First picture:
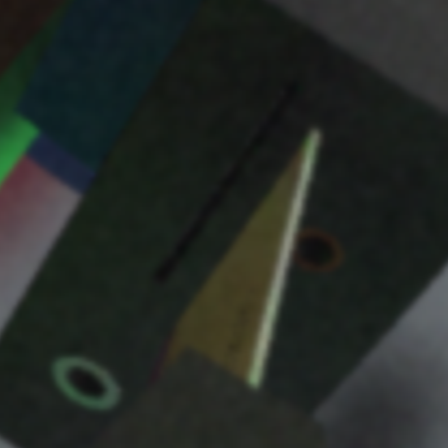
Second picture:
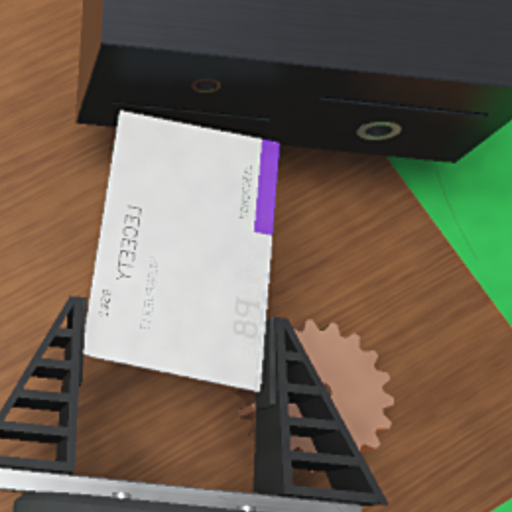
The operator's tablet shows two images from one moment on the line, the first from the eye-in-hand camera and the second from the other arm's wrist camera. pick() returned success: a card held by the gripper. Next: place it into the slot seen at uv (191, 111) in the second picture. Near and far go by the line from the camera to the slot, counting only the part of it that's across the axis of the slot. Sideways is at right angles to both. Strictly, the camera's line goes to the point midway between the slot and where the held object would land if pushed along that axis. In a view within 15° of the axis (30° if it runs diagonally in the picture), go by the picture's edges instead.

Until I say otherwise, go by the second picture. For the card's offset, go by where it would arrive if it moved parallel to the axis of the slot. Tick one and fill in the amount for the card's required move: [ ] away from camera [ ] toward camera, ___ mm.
Away from camera, 6 mm
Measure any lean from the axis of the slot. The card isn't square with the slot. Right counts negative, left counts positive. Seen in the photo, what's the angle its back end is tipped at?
5°
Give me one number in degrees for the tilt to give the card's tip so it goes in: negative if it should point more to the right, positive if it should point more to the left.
+5°
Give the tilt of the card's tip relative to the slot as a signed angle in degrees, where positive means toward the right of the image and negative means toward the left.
+5°
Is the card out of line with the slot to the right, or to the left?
right
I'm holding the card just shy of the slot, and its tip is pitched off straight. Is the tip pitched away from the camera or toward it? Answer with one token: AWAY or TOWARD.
AWAY
